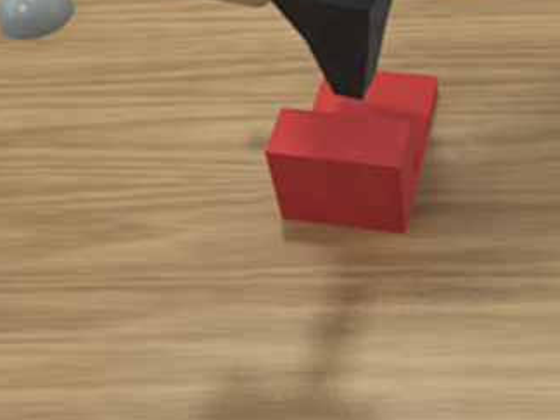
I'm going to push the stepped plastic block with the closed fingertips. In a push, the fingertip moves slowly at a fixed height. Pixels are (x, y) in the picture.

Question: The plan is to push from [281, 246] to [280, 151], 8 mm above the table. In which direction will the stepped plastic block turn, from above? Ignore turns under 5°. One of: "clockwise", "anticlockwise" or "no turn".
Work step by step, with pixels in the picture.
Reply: In the picture, it goes mostly up.
The center of mass is at [354, 152]. Projected to the push's height, it's at [356, 165].
The push's line passes left of the center of mass.
Pushing up, left of the center of mass, turns it clockwise.
Answer: clockwise
